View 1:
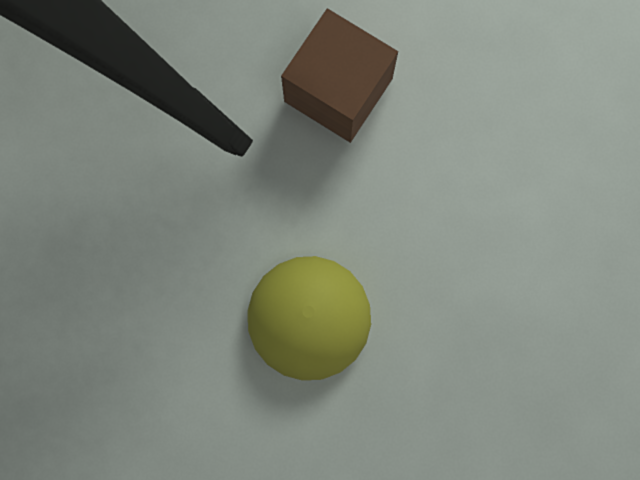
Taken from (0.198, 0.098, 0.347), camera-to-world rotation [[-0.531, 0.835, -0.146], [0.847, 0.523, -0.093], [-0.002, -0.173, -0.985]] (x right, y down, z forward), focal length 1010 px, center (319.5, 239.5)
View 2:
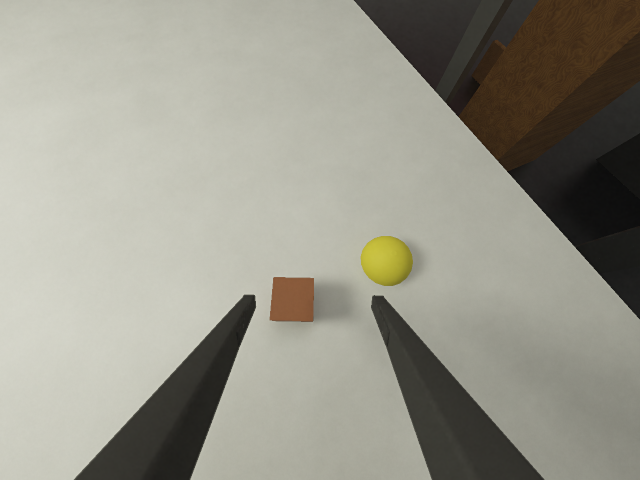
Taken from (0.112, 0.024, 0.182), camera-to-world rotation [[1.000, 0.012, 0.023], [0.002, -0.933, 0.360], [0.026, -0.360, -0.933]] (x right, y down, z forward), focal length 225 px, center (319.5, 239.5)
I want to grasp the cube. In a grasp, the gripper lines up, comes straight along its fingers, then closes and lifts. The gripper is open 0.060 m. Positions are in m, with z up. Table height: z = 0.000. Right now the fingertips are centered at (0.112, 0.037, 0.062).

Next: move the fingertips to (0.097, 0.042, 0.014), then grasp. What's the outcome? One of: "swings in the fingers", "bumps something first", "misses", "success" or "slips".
success
